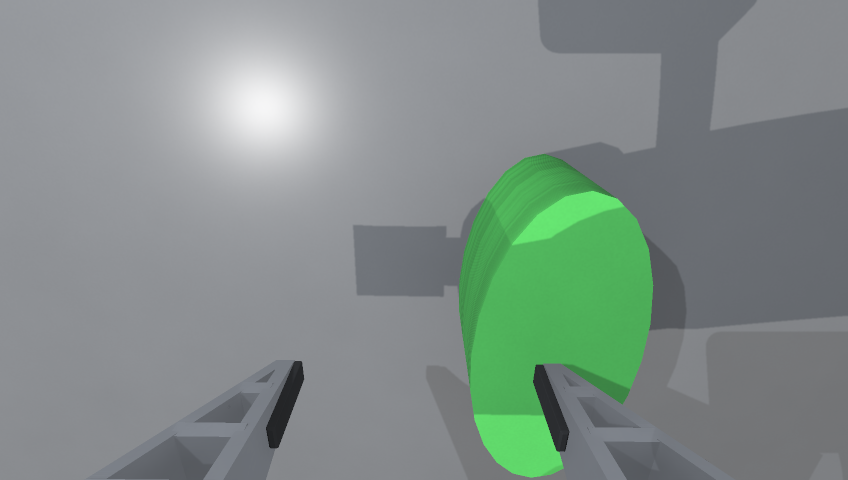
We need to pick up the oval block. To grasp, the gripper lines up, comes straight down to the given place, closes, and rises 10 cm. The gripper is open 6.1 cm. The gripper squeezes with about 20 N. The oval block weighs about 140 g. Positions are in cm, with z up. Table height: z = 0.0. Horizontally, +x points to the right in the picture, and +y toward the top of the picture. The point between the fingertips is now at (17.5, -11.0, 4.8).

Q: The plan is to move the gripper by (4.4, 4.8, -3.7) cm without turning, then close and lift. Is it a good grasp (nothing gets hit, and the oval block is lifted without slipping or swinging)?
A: No.
